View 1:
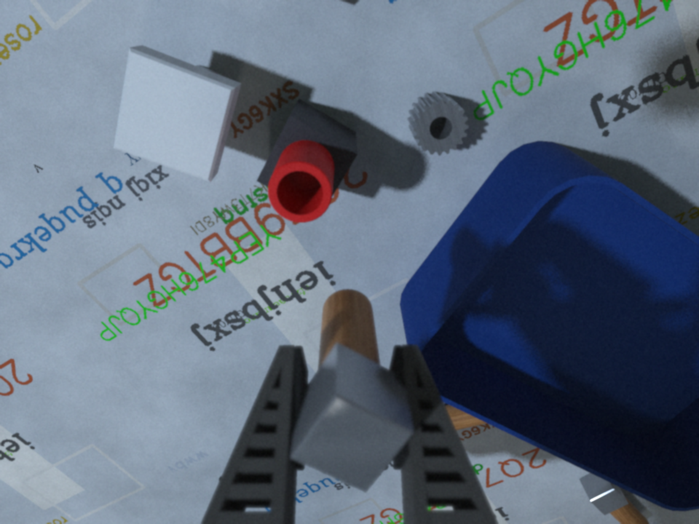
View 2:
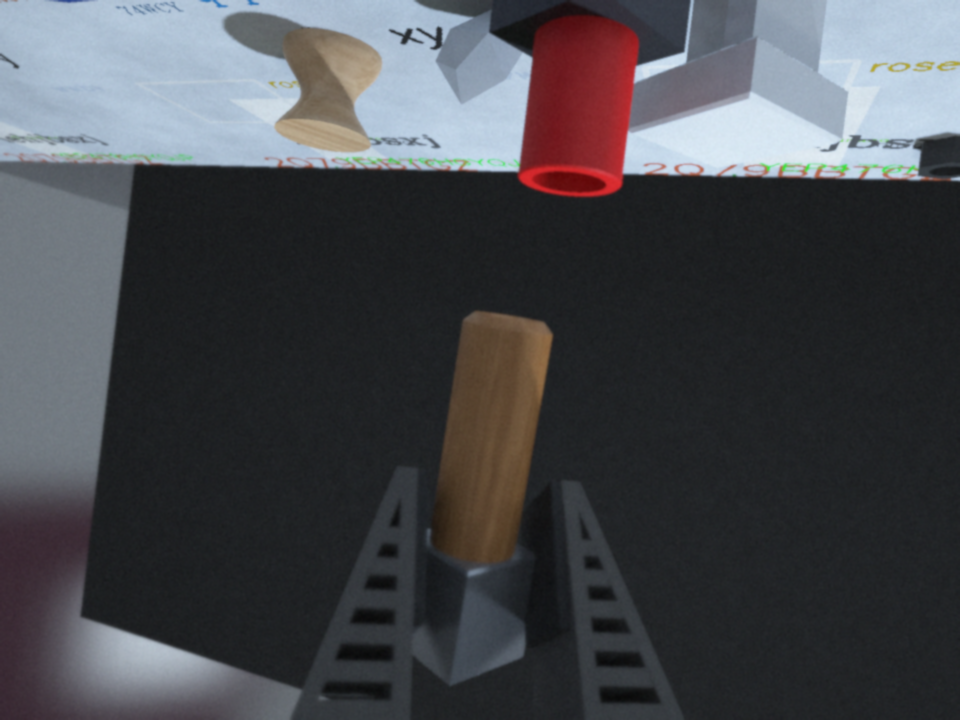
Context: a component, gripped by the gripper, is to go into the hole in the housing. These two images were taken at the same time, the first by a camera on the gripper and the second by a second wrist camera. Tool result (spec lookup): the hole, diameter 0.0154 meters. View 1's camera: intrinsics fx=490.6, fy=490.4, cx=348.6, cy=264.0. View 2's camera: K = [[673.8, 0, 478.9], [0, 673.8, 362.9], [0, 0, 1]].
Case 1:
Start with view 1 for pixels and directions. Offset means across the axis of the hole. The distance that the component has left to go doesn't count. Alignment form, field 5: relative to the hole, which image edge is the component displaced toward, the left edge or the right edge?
Right edge
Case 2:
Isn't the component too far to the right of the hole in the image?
Yes
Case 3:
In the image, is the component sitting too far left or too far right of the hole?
Right
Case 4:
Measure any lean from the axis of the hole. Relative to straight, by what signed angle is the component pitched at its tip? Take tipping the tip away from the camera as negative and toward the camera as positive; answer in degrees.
-7°
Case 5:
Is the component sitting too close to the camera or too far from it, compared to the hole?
Too far
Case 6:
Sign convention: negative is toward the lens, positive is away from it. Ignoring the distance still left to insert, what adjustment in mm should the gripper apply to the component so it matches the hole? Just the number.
-23.6
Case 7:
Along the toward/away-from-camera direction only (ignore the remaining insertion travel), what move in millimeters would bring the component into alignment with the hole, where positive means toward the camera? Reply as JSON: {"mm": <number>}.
{"mm": 23.6}
